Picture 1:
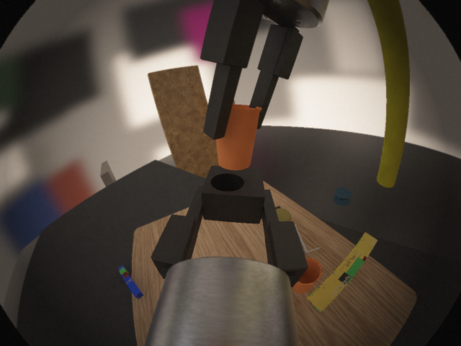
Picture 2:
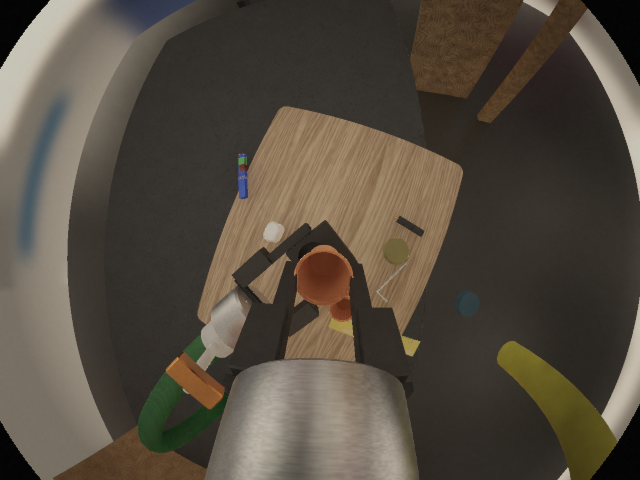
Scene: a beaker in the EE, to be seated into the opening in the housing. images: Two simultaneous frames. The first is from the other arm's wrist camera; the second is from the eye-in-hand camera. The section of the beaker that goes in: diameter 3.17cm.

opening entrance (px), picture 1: [227, 181]
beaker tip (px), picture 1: [234, 162]
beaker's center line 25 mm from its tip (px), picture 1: [235, 138]
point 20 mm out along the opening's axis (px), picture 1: [227, 163]
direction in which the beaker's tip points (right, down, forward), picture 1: [-0.02, 0.86, 0.51]
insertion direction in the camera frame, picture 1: [-0.02, 0.86, 0.51]
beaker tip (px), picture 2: [324, 260]
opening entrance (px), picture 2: [314, 257]
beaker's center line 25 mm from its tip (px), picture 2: [323, 267]
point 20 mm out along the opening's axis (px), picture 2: [313, 262]
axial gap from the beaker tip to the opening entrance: 17 mm
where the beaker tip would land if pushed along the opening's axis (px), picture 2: [324, 256]
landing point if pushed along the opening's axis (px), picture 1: [233, 177]
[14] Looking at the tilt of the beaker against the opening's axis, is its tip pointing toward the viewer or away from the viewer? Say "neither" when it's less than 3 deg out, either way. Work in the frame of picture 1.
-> neither
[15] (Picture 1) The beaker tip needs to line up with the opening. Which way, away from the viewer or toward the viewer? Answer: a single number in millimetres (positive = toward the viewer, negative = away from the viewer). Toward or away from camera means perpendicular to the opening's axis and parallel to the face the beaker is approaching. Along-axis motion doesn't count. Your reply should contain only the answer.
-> +9
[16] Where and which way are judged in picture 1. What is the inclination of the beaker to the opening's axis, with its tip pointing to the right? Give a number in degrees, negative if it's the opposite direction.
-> 0
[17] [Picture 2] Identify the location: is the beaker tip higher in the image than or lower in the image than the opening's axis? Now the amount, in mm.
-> 1 mm higher
